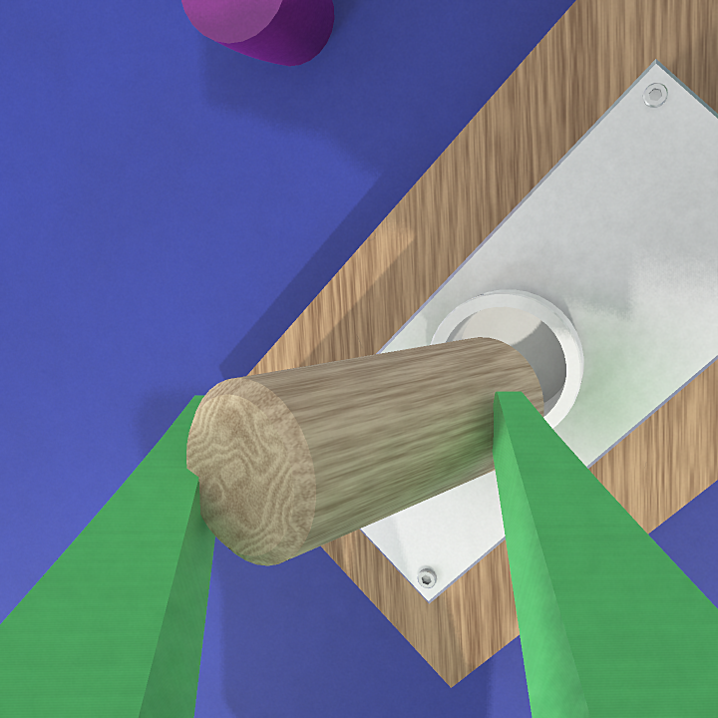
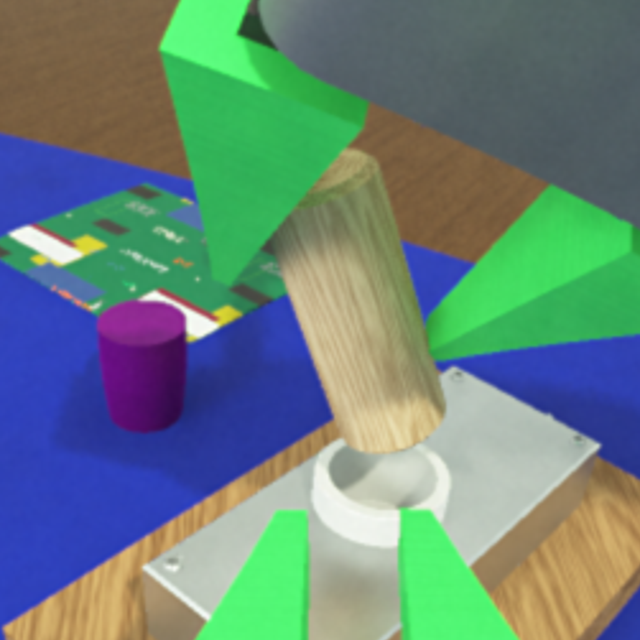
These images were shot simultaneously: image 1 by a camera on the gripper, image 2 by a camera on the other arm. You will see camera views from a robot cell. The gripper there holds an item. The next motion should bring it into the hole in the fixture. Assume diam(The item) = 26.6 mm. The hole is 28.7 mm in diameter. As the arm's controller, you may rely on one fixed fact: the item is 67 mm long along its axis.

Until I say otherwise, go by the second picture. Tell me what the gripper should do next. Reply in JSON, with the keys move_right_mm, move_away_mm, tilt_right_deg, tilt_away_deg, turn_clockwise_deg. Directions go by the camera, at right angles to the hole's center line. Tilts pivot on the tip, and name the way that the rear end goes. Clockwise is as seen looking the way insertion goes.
{"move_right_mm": -0.9, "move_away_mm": 3.3, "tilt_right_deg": 21, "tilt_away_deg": 3, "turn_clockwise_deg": 0}
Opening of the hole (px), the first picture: (501, 369)
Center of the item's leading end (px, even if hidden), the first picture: (489, 400)
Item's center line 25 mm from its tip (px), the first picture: (417, 421)
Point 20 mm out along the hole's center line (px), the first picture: (486, 385)
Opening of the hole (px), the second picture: (383, 472)
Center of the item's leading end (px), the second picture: (394, 422)
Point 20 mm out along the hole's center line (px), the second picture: (392, 410)
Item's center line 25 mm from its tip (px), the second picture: (367, 338)
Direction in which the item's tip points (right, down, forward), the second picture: [0.27, 0.74, 0.62]
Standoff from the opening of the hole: 18.8 mm
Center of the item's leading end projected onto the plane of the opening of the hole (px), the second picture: (385, 481)
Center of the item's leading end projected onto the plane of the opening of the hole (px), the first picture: (502, 383)
